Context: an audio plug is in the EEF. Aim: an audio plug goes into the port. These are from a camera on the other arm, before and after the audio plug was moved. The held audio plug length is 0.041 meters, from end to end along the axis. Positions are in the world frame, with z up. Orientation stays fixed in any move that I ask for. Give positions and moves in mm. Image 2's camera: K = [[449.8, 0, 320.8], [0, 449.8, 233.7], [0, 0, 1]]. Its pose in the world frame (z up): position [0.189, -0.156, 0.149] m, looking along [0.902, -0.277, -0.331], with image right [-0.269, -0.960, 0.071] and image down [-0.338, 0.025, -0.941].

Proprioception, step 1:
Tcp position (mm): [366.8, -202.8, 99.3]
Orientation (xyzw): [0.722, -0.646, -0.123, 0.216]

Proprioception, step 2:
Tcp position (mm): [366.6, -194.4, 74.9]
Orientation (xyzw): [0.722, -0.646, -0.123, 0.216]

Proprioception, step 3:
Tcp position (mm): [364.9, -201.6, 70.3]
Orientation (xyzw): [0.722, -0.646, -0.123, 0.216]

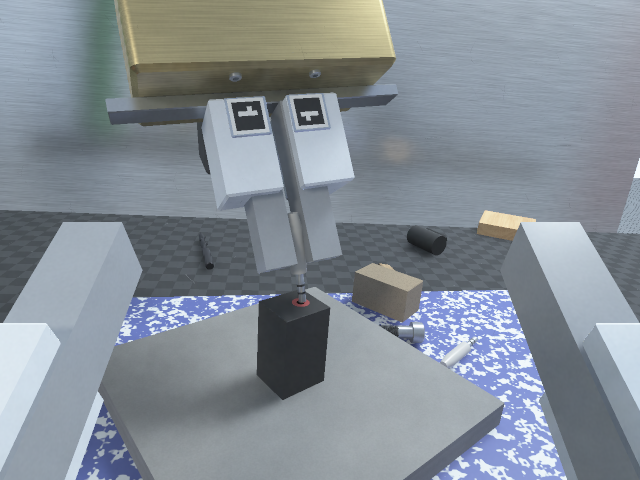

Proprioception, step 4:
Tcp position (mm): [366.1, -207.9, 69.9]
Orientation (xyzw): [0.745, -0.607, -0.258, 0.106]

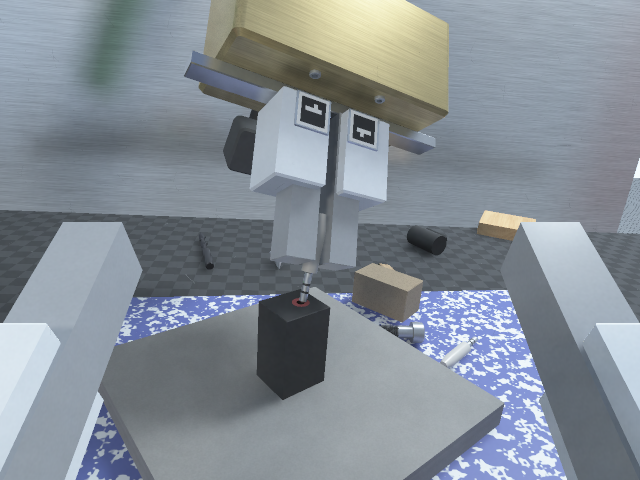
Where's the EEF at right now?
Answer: [366.1, -207.9, 69.9]
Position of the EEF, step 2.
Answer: [366.6, -194.4, 74.9]
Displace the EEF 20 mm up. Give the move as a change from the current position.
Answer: [0.0, 0.0, 20.0]
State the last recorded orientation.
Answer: [0.745, -0.607, -0.258, 0.106]
